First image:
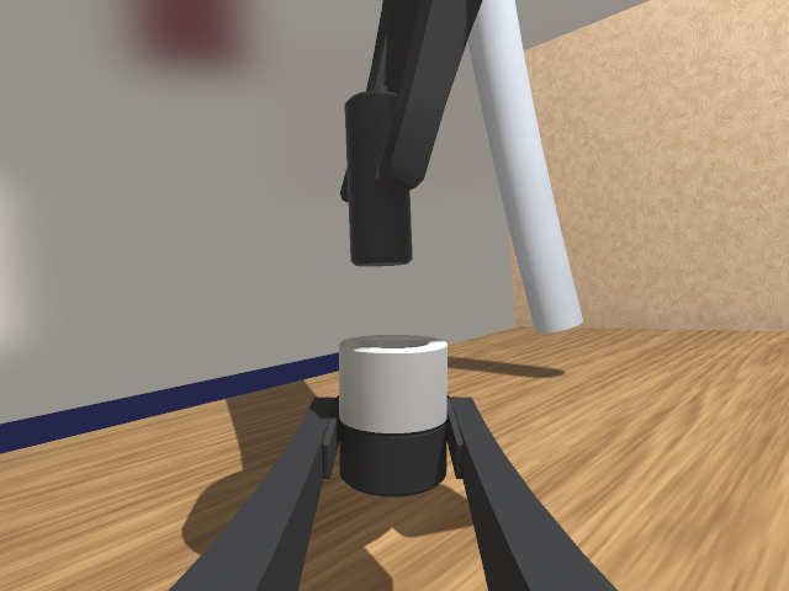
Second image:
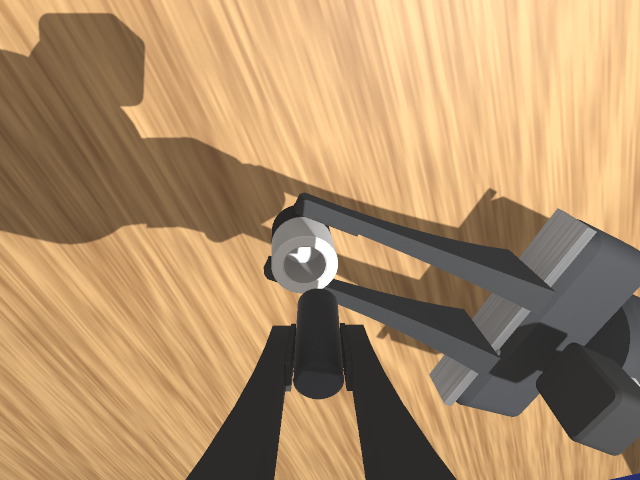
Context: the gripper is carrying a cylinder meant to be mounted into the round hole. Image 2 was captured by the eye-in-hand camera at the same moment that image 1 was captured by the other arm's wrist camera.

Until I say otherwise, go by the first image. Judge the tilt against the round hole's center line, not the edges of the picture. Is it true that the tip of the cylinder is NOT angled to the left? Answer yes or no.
yes
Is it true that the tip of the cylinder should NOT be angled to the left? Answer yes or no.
no
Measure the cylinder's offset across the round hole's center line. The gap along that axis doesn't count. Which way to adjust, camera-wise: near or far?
Far.
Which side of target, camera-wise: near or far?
Near.
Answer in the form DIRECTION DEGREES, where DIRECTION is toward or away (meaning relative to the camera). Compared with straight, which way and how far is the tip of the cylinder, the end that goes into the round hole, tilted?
toward 4
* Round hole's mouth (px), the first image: (393, 342)
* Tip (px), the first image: (381, 264)
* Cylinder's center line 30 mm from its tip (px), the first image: (376, 129)
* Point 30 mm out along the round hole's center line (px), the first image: (393, 212)
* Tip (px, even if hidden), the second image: (317, 303)
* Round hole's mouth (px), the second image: (305, 266)
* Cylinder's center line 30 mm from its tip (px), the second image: (318, 366)
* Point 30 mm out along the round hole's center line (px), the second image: (311, 314)
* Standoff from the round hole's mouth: 18.2 mm
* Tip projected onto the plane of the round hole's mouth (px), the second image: (313, 275)
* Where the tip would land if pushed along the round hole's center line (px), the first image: (382, 345)
